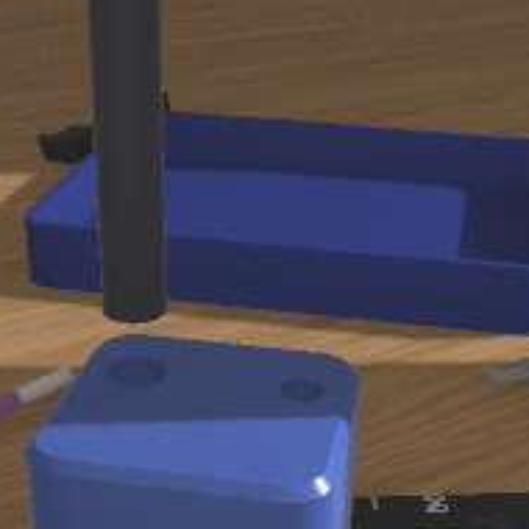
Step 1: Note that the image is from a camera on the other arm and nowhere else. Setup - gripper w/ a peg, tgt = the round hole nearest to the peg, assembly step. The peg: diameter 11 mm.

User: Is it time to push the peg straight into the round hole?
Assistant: Yes. It's lined up and straight, so push it straight in.
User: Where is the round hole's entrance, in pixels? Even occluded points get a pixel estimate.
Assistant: (136, 371)
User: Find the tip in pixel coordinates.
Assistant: (134, 310)
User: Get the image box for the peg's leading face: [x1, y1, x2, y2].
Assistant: [102, 296, 166, 323]
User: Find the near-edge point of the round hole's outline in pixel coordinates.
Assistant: (136, 387)
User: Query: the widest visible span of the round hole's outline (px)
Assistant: 66 px
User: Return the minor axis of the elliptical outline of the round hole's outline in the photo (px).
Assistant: 30 px
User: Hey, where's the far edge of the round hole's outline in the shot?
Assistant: (135, 357)
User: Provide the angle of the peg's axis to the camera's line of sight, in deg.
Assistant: 65°
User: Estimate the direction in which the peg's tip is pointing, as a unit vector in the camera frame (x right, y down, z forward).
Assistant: [-0.02, 0.87, 0.49]
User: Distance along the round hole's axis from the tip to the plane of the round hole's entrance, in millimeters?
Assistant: 11.9 mm
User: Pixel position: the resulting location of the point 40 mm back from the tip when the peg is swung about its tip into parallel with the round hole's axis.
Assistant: (126, 73)
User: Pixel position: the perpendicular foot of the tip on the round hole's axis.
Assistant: (133, 310)
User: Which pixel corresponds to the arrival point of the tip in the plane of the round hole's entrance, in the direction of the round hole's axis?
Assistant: (136, 371)
